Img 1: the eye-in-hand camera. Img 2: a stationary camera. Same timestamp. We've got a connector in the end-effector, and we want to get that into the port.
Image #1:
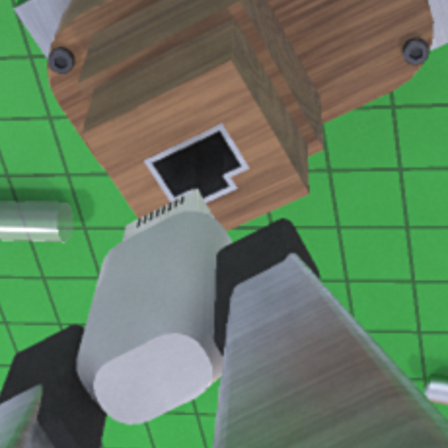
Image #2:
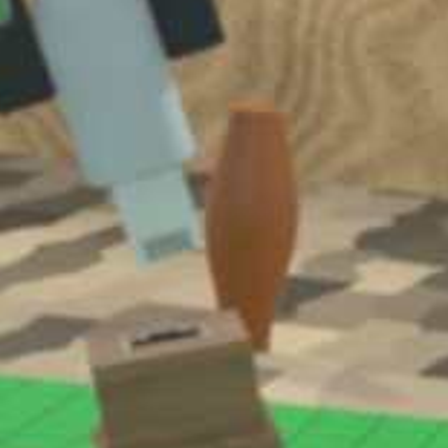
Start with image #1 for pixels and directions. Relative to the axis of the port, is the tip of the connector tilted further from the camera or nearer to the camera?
further

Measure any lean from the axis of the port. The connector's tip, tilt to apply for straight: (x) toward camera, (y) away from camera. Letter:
x

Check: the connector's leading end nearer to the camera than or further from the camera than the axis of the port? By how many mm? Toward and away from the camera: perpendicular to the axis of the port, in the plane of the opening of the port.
further, 3 mm

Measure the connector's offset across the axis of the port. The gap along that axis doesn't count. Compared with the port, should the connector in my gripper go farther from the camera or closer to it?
It should go closer to the camera.

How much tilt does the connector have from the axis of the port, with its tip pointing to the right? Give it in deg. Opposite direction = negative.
0
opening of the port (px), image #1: (196, 164)
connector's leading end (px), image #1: (172, 225)
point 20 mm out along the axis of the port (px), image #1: (188, 234)
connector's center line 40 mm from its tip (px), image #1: (157, 343)
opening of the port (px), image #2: (165, 338)
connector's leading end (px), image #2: (169, 250)
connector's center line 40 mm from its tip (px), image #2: (93, 22)
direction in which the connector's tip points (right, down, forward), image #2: [0.26, 0.86, 0.43]
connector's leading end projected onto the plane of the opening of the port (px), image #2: (185, 333)
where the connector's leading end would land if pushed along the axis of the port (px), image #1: (179, 177)
